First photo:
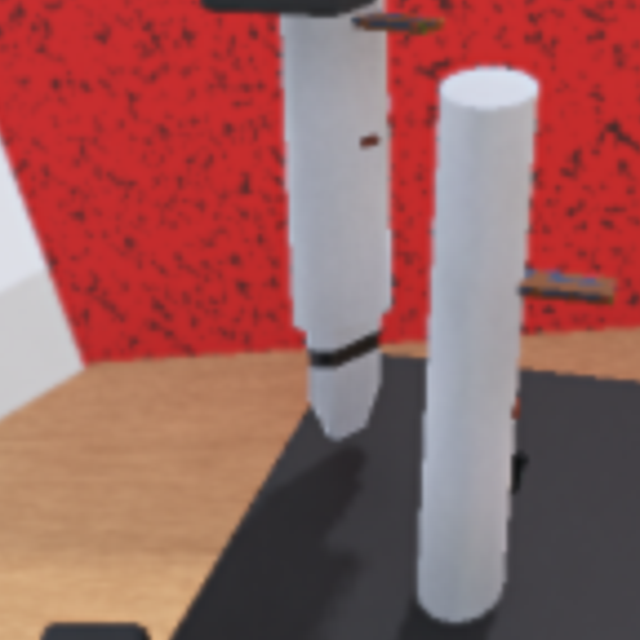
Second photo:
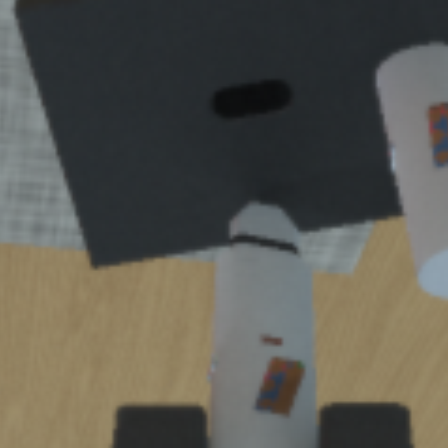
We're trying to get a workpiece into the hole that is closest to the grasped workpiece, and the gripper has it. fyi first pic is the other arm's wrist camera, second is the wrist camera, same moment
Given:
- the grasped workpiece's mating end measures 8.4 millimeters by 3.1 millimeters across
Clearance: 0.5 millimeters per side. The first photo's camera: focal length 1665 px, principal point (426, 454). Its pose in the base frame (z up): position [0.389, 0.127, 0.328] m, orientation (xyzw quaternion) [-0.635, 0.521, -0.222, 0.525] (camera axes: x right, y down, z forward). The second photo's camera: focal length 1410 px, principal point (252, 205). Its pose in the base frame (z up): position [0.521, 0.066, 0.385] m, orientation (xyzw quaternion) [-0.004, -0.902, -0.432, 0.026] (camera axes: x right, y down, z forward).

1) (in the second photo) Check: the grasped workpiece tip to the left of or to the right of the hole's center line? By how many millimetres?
right, 0.9 mm
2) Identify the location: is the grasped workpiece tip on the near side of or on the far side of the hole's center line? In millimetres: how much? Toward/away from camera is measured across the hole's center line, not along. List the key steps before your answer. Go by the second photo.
The second photo: tip at (264, 210), hole at (251, 101)
The first photo: tip at (346, 430), hole at (497, 471)
Let g be the gap along the axis, d the offset away from the second photo's camera, and s the offset to the right in the second photo
s ≈ 0.9 mm
In the second photo it looks 13.1 mm out along the axis: 0.48 g + 0.88 d = 13.1
In the first photo it looks 2.8 mm out along the axis: 0.89 g + 0.11 d - 0.44 s = 2.8
Solving: g = 1.9 mm, d = 13.9 mm
=> far side, 13.9 mm
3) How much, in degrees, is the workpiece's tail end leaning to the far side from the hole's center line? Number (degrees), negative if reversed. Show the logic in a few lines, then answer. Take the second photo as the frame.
If it were straight, the workpiece would be seen about 33° from end-on
It's seen about 37° from end-on
Its tail end leans 37 - 33 = 4° to the far side, so its tip points to the near side
=> 4
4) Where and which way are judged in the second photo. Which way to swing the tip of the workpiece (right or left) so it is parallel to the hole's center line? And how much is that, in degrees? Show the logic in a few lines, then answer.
Tip at (264, 210)
30 mm back along its center line: (263, 385)
If it were straight, that would be at (273, 370)
The difference has a component of 10.5 px left
At about 9.67 px/mm, that's 10.5 / 9.67 = 1.1 mm
Its tail end leans asin(1.1 / 30) = 2° that way, so its tip points right
=> left, 2°
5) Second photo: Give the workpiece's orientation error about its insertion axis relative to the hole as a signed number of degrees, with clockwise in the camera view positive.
24°
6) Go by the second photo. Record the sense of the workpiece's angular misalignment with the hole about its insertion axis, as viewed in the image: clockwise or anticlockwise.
clockwise
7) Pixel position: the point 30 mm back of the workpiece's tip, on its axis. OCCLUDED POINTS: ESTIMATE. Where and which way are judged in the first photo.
(336, 97)
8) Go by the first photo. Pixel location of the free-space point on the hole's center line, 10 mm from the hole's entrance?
(504, 368)
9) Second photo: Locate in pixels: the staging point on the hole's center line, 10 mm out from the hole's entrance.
(253, 145)
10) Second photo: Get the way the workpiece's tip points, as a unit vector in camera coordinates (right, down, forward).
[0.01, -0.60, 0.80]
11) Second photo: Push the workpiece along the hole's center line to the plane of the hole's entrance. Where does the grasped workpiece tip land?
(264, 202)
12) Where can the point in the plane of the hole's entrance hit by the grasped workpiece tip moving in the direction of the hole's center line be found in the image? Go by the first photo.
(346, 448)
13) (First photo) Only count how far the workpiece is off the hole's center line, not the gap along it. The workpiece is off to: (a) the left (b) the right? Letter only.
a
